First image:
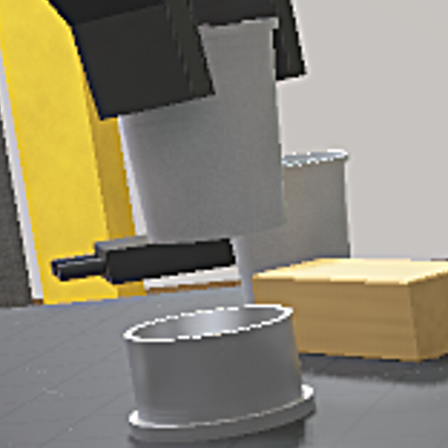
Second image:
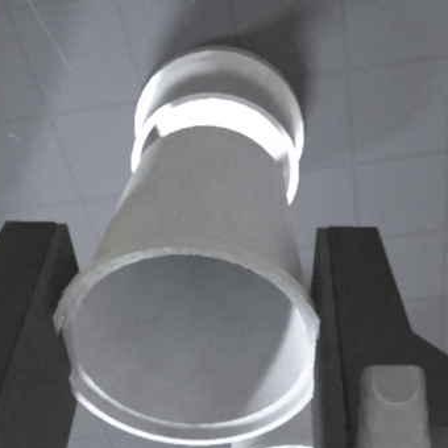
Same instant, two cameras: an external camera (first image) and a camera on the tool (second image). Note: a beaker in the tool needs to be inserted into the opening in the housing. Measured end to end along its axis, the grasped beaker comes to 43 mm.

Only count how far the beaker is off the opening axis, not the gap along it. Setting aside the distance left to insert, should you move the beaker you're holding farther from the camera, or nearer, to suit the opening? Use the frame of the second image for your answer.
Farther

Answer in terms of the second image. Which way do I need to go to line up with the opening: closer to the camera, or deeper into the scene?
Deeper into the scene.

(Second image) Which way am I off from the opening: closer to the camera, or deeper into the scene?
Closer to the camera.
